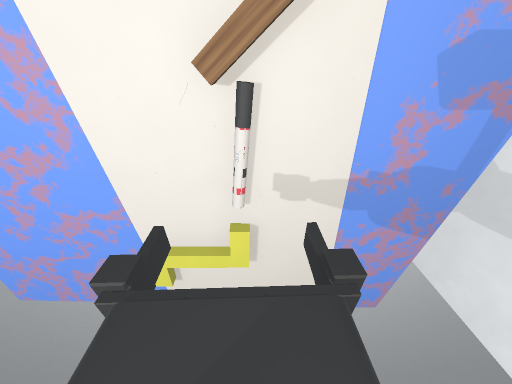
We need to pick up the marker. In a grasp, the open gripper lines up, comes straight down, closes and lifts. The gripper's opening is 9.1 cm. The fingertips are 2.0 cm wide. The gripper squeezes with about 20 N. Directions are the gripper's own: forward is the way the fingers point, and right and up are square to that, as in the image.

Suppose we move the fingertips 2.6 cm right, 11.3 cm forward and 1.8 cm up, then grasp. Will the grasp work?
Yes.

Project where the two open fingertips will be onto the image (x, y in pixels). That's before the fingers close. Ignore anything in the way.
(223, 149) and (305, 148)

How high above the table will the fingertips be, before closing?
0.6 cm

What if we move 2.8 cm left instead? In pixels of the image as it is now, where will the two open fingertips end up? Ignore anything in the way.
(126, 236) and (263, 233)

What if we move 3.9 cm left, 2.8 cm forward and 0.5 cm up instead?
(127, 206) and (246, 203)

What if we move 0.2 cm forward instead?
(169, 233) and (303, 230)

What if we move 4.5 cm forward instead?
(186, 197) and (291, 195)

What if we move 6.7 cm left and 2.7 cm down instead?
(84, 264) and (209, 261)

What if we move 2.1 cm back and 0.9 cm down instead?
(159, 272) and (311, 268)

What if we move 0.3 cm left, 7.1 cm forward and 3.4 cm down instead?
(196, 210) and (281, 208)
